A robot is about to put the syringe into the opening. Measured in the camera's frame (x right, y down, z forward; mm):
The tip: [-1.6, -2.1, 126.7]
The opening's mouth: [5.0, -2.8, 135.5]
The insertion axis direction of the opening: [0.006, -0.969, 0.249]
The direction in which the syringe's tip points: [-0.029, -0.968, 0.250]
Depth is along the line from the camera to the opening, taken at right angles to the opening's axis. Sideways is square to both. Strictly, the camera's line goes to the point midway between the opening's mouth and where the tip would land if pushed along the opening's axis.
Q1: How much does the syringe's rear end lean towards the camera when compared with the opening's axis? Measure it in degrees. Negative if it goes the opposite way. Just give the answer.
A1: 0

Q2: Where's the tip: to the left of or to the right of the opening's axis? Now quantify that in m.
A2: left, 0.006 m

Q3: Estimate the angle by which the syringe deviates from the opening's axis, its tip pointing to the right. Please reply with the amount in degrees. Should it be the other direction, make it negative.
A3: -2

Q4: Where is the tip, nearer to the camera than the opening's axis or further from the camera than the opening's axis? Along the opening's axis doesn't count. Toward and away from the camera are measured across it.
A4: nearer
